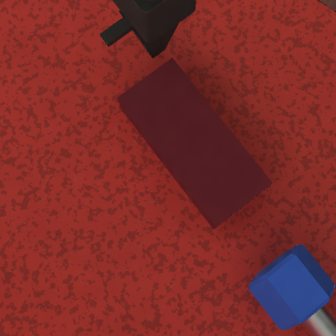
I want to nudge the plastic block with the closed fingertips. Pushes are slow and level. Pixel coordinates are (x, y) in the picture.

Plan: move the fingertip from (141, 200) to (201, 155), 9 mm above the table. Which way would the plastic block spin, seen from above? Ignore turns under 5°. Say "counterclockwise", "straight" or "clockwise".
counterclockwise

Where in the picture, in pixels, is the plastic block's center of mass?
(193, 144)
